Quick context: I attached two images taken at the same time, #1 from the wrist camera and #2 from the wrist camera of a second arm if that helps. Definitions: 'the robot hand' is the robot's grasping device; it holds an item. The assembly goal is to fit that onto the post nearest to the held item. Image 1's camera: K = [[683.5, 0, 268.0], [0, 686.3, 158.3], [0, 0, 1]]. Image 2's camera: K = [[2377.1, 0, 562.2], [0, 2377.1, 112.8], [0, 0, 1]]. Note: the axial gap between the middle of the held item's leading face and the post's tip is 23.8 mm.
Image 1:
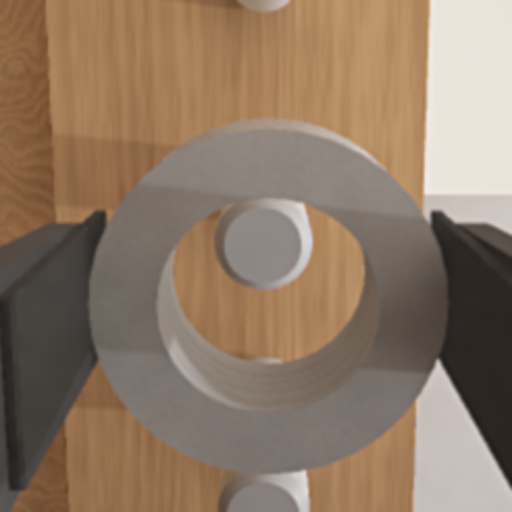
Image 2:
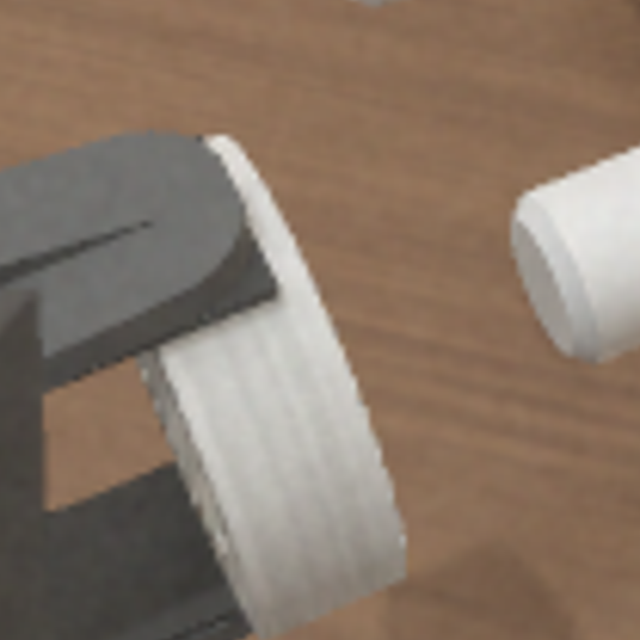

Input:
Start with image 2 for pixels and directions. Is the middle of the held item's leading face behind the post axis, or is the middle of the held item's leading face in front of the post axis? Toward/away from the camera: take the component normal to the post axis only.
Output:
behind

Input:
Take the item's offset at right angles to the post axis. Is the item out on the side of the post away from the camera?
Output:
Yes
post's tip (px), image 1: (263, 245)
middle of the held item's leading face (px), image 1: (268, 272)
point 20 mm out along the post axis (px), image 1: (262, 280)
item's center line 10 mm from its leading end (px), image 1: (268, 295)
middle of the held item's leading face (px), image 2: (312, 355)
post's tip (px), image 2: (541, 287)
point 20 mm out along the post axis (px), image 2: (358, 364)
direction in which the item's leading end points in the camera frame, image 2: [0.90, -0.36, 0.25]
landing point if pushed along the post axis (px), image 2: (530, 264)
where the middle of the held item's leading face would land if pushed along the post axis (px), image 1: (267, 232)
